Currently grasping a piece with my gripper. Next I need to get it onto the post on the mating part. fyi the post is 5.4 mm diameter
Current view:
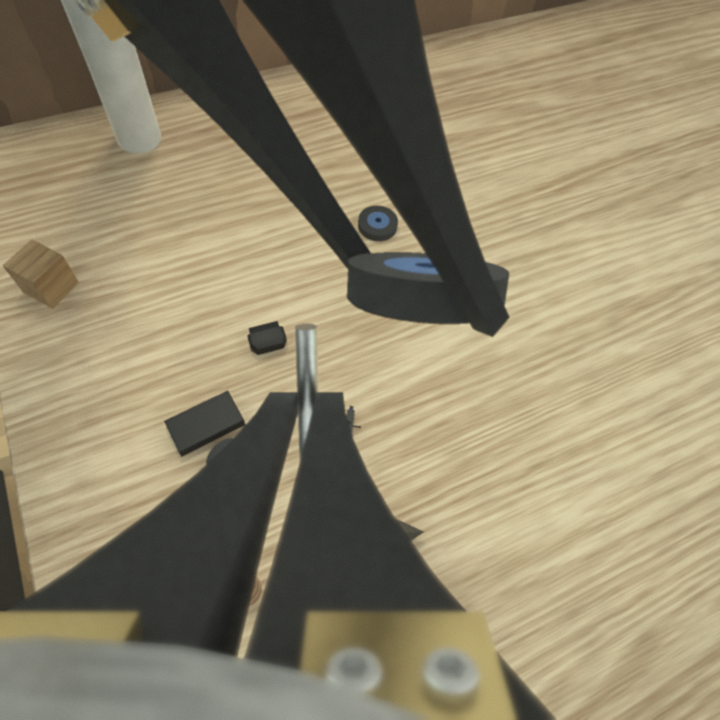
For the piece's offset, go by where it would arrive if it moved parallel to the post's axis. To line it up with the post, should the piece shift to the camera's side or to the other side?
the camera's side
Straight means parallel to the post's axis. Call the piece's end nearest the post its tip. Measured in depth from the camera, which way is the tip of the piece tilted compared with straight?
Toward the camera
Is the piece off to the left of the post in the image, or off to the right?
It's off to the right.
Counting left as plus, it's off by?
-29.9 mm
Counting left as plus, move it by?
29.9 mm
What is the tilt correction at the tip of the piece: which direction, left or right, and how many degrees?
Right, 3°
